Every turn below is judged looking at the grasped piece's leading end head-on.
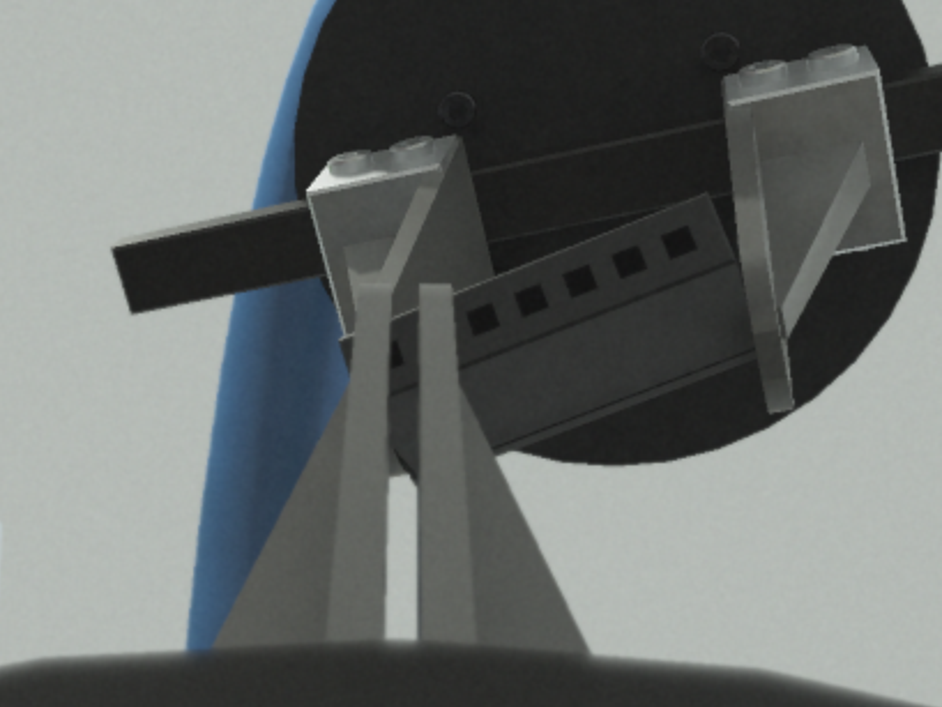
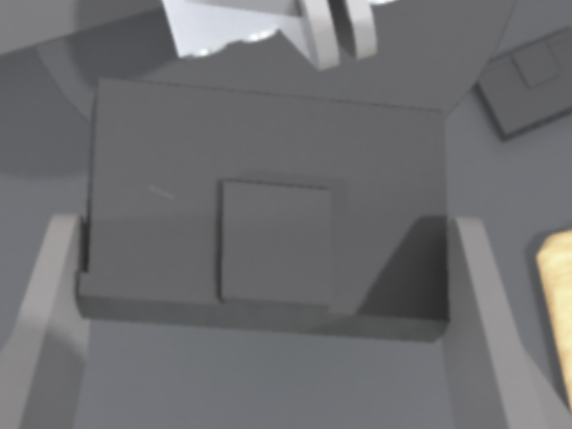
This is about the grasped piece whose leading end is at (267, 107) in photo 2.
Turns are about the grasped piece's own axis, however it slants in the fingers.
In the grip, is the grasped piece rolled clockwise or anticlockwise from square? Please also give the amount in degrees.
Anticlockwise, 12°
